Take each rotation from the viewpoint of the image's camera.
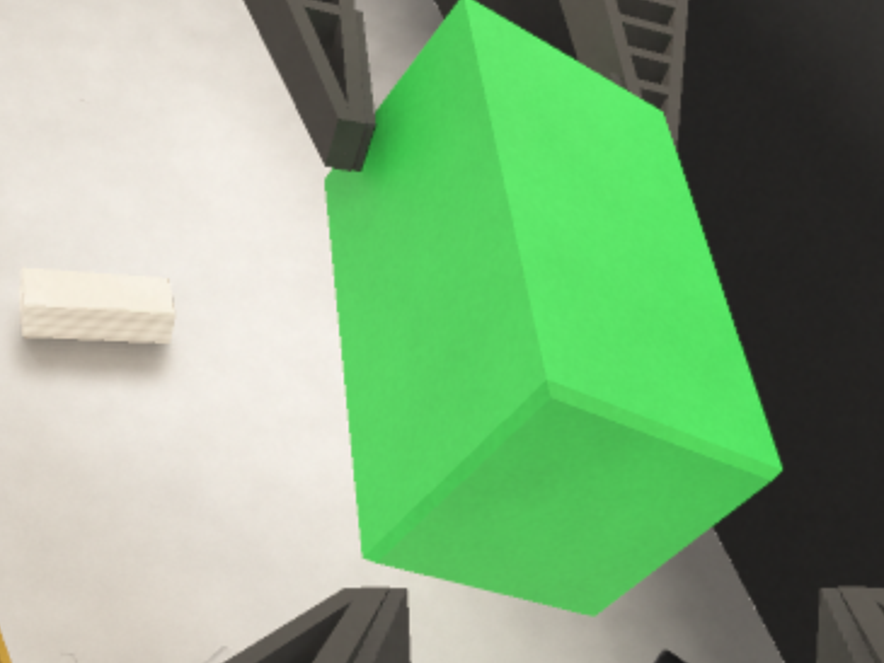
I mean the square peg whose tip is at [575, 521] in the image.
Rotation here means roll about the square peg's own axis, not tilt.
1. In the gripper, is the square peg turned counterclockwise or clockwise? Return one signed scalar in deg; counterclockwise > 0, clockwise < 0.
-17
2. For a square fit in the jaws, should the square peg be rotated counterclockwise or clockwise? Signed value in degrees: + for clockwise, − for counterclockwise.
-17
